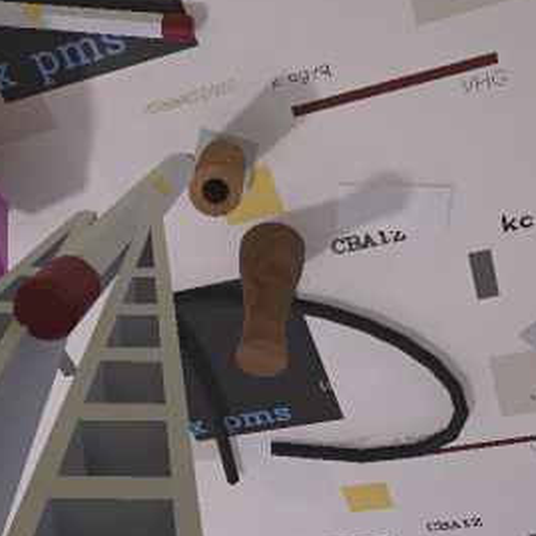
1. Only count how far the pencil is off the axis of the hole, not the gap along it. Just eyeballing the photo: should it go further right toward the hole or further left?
It should go further right.
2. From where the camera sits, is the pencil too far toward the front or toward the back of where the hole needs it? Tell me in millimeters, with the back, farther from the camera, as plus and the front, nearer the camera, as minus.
-19.0 mm
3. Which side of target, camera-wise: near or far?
Near.
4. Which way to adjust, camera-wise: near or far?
Far.
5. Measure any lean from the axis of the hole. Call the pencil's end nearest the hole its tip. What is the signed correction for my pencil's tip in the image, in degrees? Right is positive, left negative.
-4.8°
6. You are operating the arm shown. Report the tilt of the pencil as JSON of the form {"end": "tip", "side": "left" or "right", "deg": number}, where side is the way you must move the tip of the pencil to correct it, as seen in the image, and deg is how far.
{"end": "tip", "side": "left", "deg": 4.8}
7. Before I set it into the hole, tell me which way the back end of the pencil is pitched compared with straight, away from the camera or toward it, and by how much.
Toward the camera by 2.4°
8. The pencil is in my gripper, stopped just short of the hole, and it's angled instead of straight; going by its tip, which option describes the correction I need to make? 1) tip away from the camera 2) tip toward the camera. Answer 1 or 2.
2
